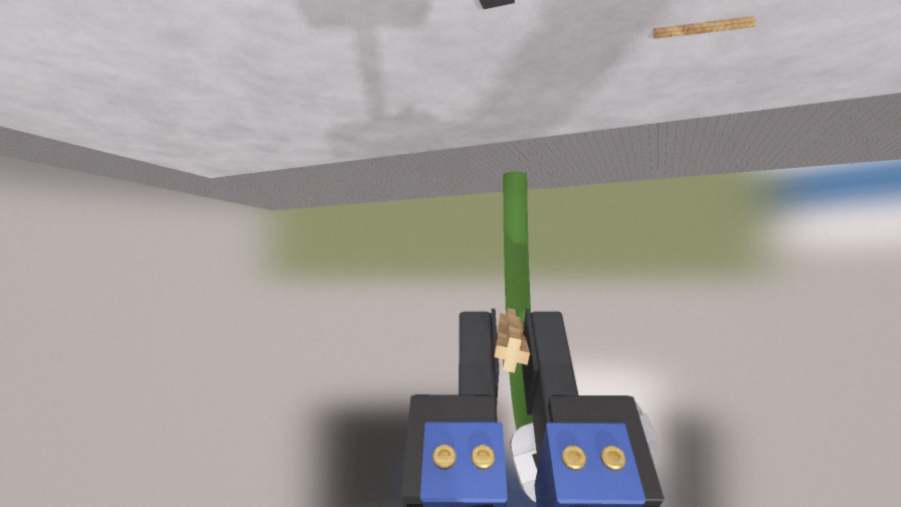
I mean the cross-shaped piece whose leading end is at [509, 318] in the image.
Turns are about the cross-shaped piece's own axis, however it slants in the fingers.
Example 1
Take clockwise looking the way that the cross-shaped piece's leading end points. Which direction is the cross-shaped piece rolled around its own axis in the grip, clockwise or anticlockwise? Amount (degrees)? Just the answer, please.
Clockwise, 12°

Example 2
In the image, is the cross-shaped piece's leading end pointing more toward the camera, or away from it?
Away

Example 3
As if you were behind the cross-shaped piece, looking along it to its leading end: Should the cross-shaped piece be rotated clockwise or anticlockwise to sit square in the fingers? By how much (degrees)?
Anticlockwise, 12°

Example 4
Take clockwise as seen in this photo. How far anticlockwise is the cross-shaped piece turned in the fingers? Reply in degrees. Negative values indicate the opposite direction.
-12

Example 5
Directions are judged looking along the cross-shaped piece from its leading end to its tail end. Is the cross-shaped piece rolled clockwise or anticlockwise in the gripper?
Anticlockwise
